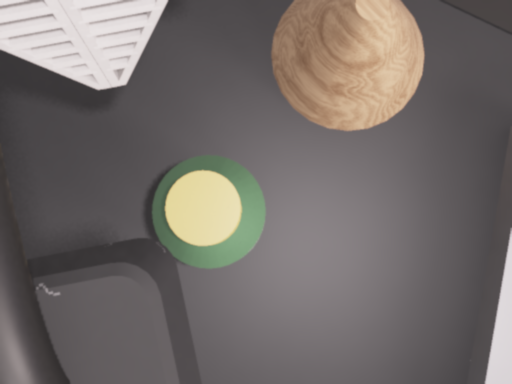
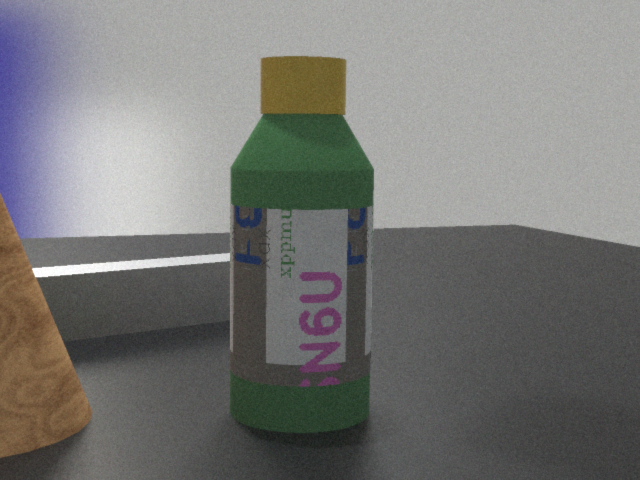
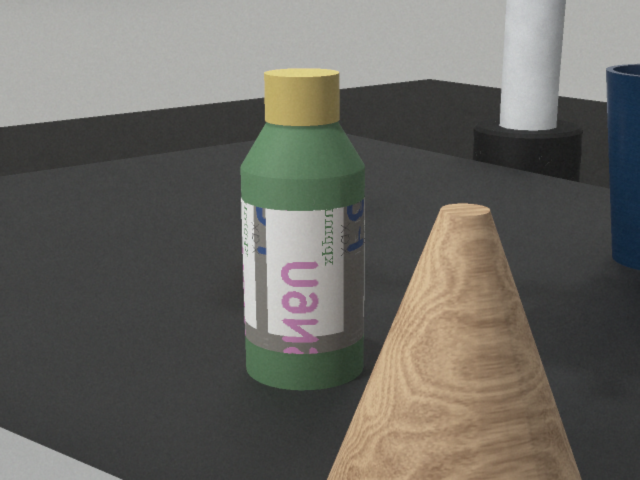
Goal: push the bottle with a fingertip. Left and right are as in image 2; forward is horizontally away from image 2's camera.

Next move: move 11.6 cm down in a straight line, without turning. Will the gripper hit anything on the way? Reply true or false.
false
